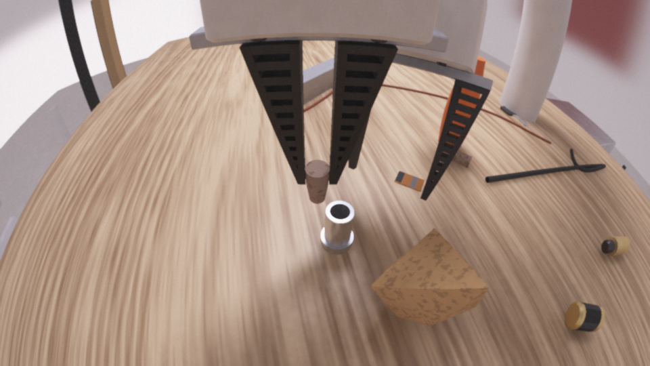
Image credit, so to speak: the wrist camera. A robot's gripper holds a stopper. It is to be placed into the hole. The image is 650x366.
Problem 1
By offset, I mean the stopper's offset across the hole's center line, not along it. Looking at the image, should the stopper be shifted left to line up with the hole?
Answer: No
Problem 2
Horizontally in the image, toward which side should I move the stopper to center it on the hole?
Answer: The right.
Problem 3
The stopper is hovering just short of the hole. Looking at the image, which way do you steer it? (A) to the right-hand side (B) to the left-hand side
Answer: A
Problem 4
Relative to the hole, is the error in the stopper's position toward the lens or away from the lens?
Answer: Away from the lens
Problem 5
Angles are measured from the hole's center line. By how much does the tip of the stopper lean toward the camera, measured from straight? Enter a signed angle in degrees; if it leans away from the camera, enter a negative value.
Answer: -5°
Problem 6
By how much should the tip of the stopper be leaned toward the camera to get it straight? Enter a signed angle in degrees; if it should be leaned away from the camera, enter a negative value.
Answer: 5°
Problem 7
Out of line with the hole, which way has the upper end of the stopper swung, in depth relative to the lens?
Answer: Toward the lens
